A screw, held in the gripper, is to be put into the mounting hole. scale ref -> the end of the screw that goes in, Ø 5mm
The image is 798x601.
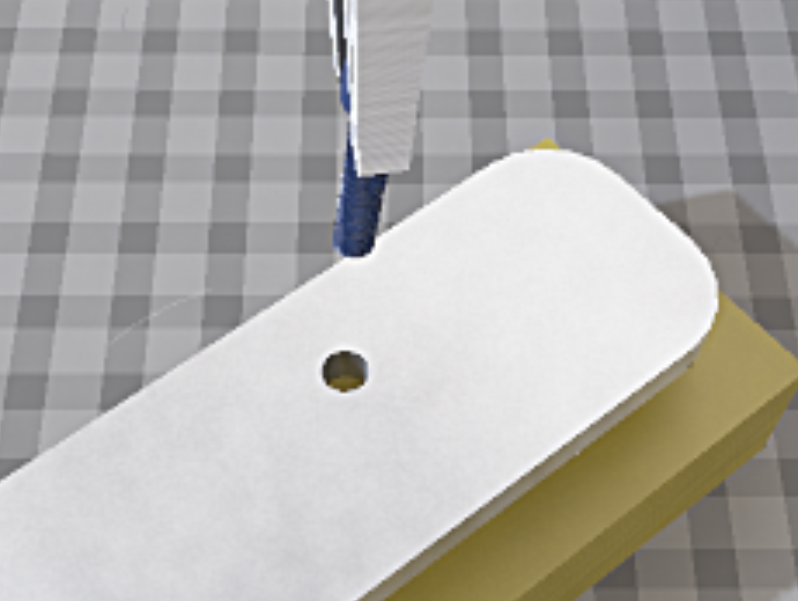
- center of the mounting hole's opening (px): [345, 371]
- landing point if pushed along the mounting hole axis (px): [356, 365]
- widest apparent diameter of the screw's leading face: 42 px
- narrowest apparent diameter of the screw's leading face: 33 px
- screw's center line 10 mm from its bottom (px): [363, 186]
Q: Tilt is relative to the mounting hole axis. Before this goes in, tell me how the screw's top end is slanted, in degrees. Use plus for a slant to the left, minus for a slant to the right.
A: -7°
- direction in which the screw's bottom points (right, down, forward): [-0.13, 0.47, 0.87]
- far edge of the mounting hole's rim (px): [344, 350]
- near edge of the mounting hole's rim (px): [345, 391]
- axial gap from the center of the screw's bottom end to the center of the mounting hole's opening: 27 mm
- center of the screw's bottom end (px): [353, 242]
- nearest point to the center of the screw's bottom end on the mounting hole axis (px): [339, 248]
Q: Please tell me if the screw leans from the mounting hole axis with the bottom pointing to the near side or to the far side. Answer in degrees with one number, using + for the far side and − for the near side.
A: 0
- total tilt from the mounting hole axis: 7°
